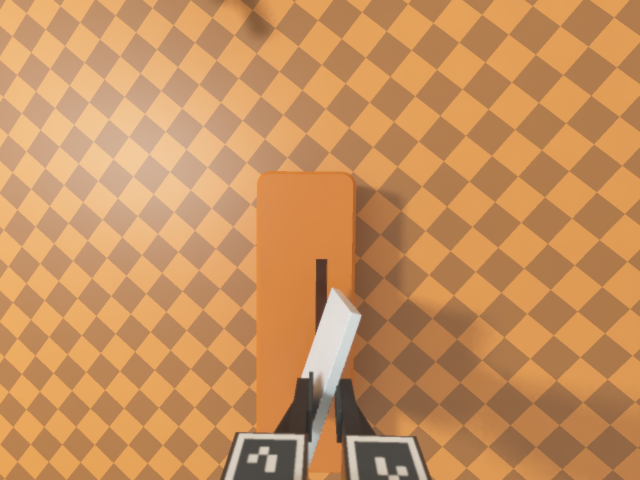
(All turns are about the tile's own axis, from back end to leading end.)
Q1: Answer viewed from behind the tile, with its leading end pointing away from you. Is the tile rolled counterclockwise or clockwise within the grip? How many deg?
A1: 18.3° clockwise
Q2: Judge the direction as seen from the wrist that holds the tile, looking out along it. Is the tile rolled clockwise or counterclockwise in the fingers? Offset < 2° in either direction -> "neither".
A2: Clockwise
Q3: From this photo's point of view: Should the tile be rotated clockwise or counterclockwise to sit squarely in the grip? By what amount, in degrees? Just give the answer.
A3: 18.3° counterclockwise
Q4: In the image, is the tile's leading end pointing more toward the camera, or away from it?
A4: Away
